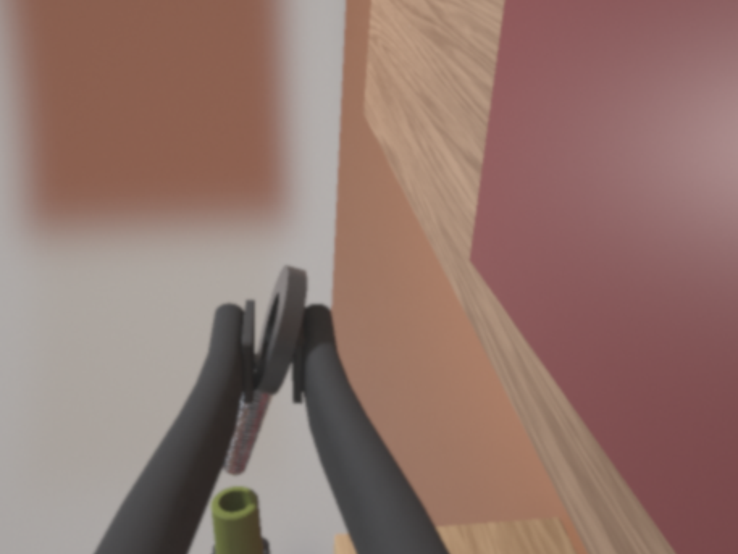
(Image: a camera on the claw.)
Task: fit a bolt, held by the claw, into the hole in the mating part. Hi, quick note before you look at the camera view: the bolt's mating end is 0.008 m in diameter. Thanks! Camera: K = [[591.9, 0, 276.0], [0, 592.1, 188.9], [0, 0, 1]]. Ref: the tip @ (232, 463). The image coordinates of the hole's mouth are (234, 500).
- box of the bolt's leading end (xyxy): [218, 452, 246, 476]
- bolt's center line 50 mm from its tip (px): (286, 308)
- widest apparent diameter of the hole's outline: 33 px
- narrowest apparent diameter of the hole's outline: 22 px
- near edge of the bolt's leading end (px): (232, 475)
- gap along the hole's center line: 8.6 mm
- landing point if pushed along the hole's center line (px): (235, 493)
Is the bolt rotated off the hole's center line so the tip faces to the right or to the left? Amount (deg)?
left, 19°
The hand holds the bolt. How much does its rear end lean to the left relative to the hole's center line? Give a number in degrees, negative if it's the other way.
-19
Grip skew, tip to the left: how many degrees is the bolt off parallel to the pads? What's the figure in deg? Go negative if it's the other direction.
16
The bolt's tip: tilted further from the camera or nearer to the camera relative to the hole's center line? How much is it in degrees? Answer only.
further, 15°
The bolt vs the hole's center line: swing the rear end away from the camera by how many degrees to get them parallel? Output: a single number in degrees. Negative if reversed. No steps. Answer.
15
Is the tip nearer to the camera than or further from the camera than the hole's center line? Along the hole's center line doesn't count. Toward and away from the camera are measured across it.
further
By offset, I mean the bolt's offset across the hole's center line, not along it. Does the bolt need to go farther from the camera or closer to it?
Closer to the camera, by 3.0 mm.
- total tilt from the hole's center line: 24°
